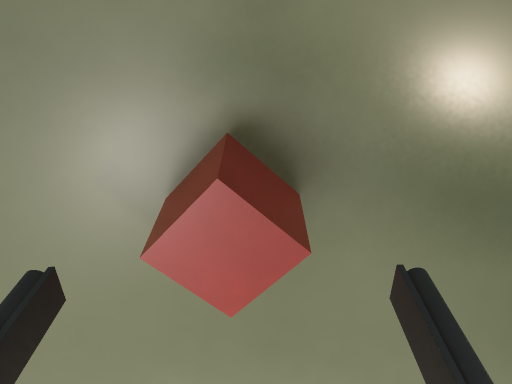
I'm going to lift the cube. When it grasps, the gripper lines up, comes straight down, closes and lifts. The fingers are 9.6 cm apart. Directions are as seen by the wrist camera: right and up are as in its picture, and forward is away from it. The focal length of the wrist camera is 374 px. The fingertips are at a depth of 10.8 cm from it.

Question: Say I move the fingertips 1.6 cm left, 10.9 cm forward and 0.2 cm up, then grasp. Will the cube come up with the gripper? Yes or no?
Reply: No

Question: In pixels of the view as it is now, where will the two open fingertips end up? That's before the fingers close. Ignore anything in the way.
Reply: (130, 234) and (296, 233)

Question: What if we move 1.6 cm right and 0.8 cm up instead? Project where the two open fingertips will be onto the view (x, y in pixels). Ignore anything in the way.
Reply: (117, 255) and (449, 253)

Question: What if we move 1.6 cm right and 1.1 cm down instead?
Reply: (116, 320) and (448, 318)

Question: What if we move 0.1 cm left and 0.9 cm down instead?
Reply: (59, 313) and (390, 312)

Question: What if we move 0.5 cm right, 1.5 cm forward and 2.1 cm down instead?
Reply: (98, 334) and (390, 333)
